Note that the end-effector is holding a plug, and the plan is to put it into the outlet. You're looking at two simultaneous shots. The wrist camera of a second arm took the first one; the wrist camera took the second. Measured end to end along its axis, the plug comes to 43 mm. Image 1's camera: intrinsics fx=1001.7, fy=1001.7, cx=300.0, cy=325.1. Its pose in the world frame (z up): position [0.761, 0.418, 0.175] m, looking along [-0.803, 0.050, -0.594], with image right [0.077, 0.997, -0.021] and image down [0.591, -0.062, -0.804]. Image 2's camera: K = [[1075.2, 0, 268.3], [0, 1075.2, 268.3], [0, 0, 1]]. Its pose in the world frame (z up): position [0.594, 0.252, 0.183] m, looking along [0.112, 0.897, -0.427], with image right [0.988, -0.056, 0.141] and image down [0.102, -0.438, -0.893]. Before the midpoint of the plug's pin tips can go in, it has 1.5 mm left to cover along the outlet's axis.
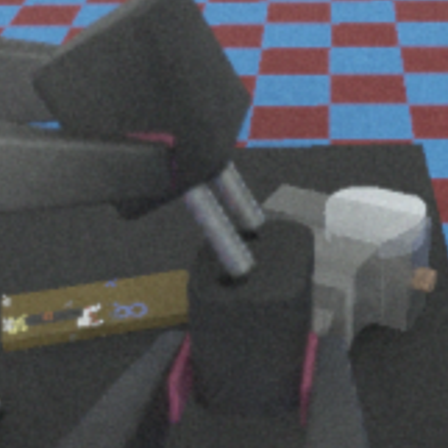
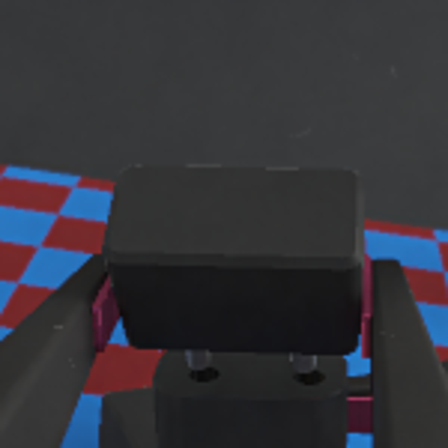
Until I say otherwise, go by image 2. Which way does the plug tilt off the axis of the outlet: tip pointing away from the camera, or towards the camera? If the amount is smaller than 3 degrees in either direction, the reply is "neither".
away

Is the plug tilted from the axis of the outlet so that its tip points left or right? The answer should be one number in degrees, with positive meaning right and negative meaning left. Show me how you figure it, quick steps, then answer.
Tip at x=251, y=363
30 mm back along its center line: x=241, y=264
If it were straight, that would be at x=247, y=208
The difference has a component of 7.7 px left
At about 6.09 px/mm, that's 7.7 / 6.09 = 1.3 mm
Its back end leans asin(1.3 / 30) = 2° that way, so its tip points right
So: 2

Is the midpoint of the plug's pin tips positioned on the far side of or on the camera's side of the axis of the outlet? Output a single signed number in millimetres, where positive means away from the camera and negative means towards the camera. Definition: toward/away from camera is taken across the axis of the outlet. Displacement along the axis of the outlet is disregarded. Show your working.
Image 2: tip at x=251, y=363, outlet at x=256, y=375
Image 1: tip at x=250, y=247, outlet at x=237, y=257
Let g be the gap along the axis, d the offset away from image 2's camera, and s the offset to the right in image 2
s ≈ -0.8 mm
In image 2 it looks 2.3 mm out along the axis: 0.87 g + 0.5 d = 2.3
In image 1 it looks 2.1 mm across the axis (right is positive): 1.0 d - 0.03 s = 2.1
Solving: g = 1.5 mm, d = 2.1 mm
So: 2.1
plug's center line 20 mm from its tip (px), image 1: x=188, y=148
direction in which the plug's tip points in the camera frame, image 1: [0.49, 0.78, 0.38]
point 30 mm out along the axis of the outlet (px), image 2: x=253, y=220
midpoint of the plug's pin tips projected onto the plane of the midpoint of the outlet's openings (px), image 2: x=252, y=370
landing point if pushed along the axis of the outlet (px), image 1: x=250, y=255
